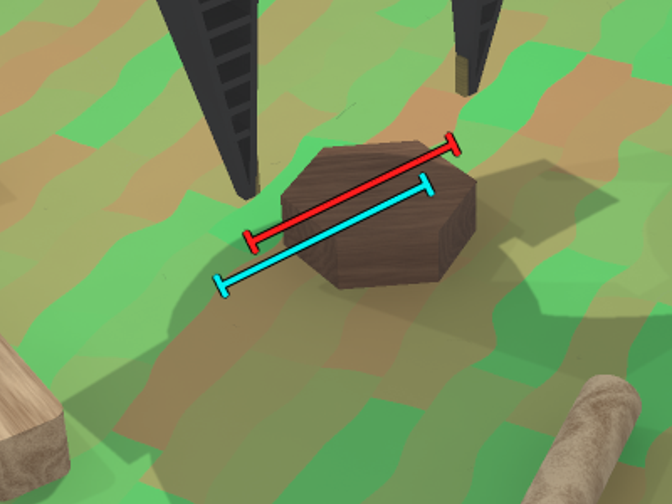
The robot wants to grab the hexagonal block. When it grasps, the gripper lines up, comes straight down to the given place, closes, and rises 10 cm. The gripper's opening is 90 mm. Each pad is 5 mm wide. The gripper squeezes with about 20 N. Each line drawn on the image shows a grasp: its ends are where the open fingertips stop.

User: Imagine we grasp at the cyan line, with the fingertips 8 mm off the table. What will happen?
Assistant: A finger hits the hexagonal block on the way in.
